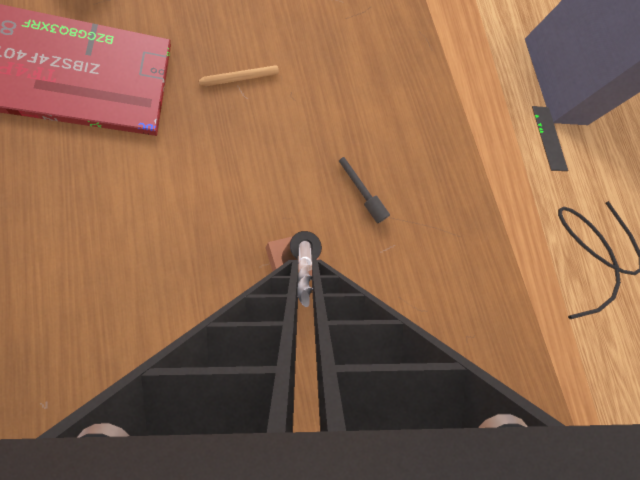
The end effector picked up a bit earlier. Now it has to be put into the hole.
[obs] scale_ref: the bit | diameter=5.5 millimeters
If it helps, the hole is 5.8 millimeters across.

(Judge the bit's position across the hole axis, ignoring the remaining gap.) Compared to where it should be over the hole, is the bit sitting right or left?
left
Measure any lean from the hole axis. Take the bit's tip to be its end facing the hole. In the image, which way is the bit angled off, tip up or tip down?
Tip up
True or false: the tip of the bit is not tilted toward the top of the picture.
False
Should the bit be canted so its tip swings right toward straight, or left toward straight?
Left
